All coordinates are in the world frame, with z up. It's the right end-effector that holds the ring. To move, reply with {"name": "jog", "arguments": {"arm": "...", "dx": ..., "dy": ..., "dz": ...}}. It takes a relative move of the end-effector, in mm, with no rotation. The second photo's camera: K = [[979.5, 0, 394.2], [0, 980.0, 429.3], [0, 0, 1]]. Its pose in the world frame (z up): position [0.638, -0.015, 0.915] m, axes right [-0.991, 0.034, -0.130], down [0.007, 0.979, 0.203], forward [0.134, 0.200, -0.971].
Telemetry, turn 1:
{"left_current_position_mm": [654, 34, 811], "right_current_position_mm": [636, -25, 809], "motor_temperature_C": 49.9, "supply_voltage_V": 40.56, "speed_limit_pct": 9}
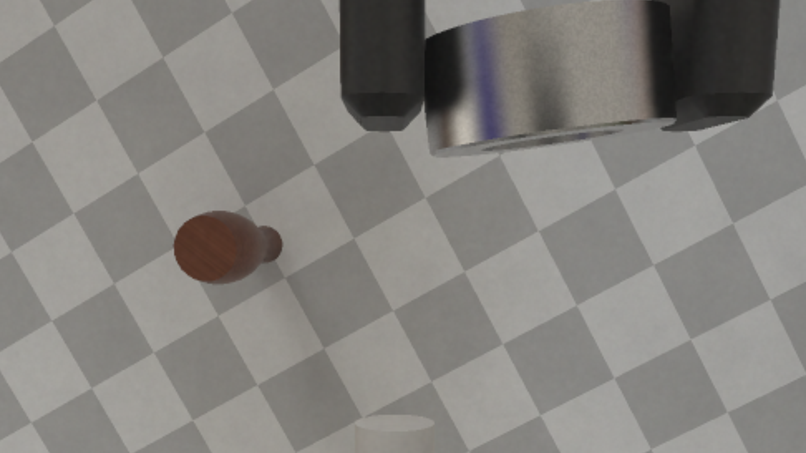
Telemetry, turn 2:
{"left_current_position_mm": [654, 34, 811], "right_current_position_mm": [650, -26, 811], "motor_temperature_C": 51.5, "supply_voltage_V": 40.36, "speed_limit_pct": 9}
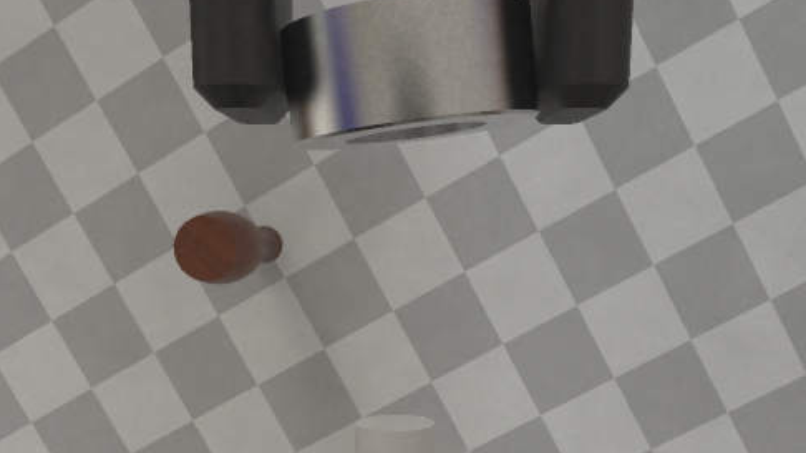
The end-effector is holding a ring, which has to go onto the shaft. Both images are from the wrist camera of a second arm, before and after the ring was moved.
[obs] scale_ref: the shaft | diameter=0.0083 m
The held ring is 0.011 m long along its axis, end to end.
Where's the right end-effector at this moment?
[650, -26, 811]
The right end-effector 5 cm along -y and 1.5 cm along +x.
{"name": "jog", "arguments": {"arm": "right", "dx": 15, "dy": -50, "dz": 0}}
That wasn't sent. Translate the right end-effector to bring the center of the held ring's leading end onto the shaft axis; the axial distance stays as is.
{"name": "jog", "arguments": {"arm": "right", "dx": 2, "dy": 0, "dz": 3}}
